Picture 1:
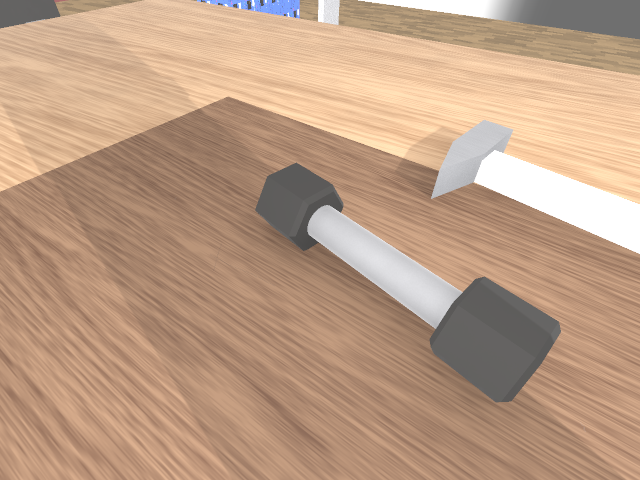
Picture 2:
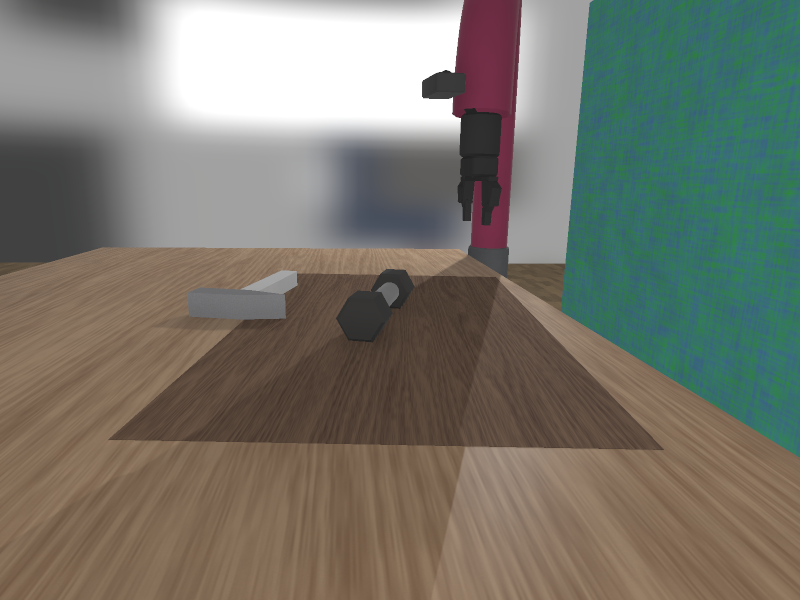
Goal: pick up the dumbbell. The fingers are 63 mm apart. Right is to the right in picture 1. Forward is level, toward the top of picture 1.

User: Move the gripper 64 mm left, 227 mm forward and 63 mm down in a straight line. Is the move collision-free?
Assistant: No.
